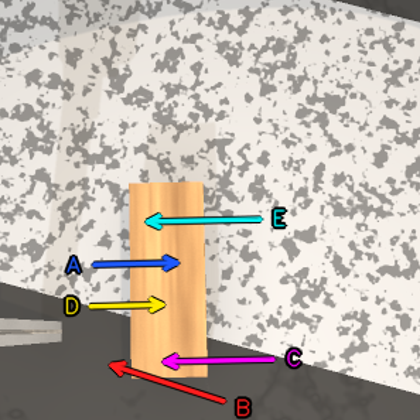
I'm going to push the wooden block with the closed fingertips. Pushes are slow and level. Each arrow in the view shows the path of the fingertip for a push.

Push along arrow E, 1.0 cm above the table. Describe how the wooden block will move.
It slides, and turns counterclockwise by about 35° (seen from above).
